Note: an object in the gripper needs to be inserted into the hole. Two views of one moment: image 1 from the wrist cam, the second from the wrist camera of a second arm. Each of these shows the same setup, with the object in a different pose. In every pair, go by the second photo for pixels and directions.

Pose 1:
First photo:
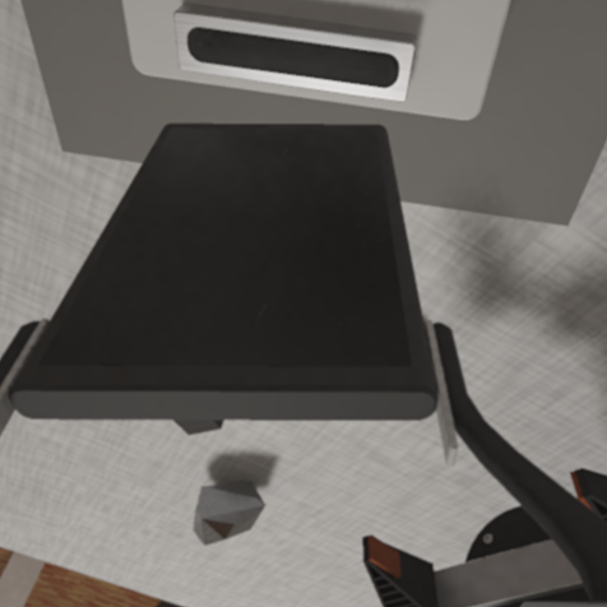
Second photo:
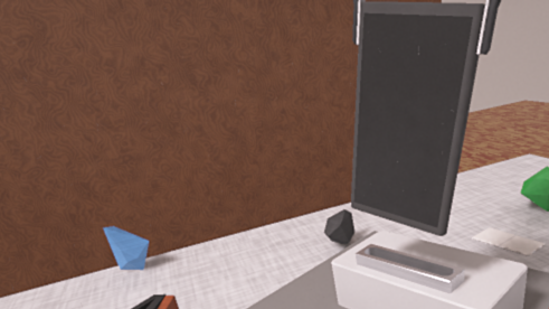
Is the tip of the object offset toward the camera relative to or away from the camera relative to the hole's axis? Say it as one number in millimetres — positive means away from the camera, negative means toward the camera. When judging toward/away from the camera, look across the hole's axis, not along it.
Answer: -9

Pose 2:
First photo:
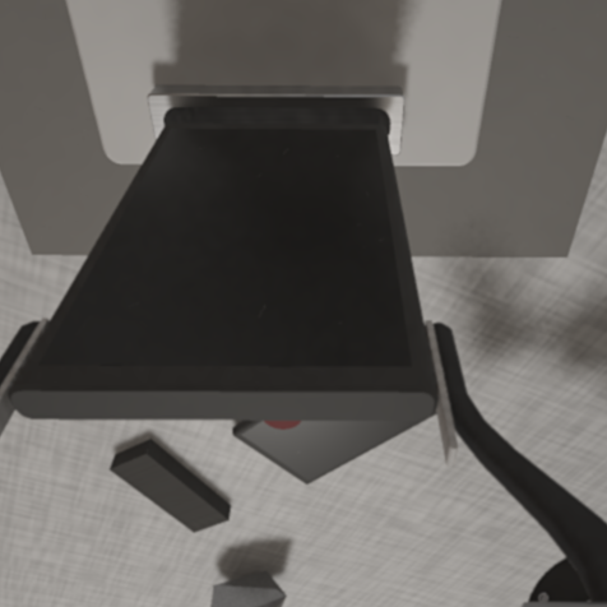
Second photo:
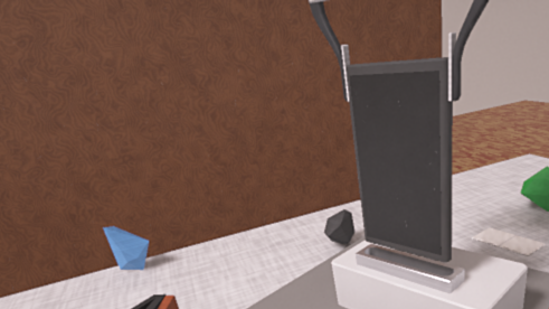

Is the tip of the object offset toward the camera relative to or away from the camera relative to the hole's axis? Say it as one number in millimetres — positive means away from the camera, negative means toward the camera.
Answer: 0

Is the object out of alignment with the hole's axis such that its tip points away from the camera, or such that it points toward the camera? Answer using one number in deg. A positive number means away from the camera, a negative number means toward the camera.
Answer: 0

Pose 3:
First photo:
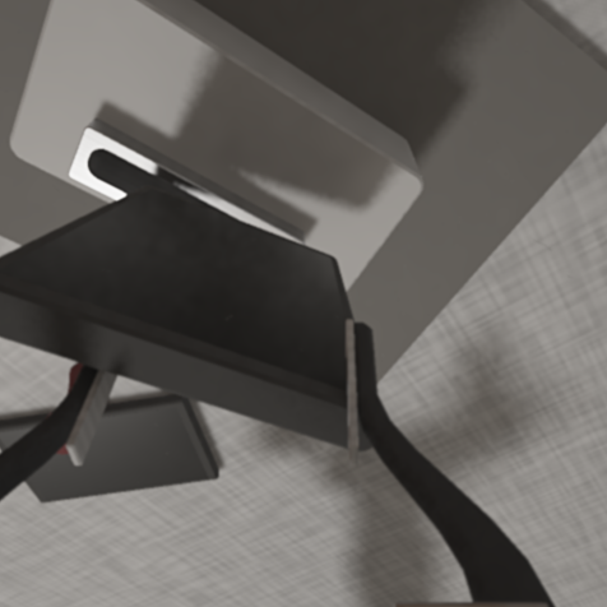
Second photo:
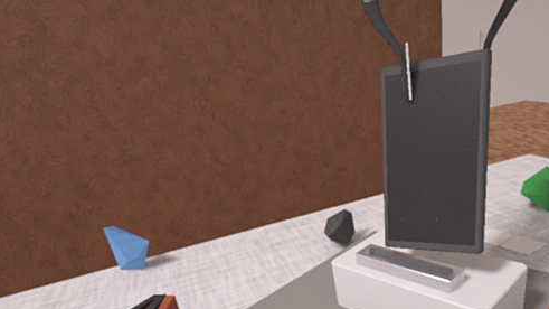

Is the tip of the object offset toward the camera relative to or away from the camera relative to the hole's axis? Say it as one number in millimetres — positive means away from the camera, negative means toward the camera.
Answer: -4

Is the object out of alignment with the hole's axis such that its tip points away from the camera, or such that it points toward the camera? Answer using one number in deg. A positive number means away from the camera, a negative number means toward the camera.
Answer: -16

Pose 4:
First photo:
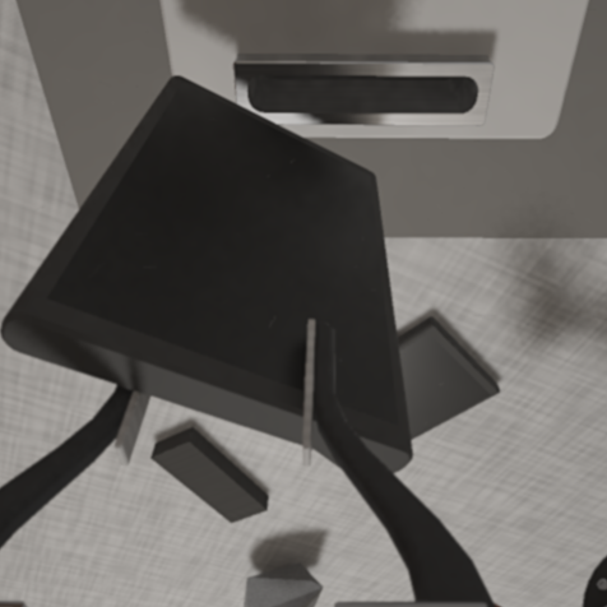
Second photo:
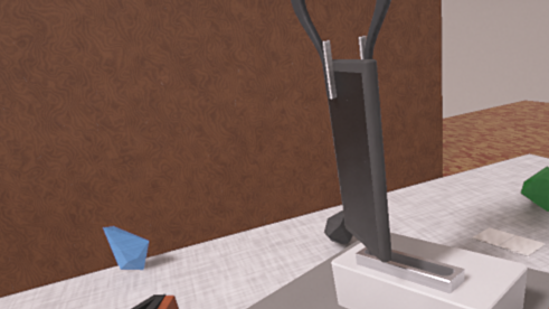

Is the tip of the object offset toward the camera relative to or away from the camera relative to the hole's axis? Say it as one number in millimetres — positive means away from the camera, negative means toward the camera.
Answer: 10

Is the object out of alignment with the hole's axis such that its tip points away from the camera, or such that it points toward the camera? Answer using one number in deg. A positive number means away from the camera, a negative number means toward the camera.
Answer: 0
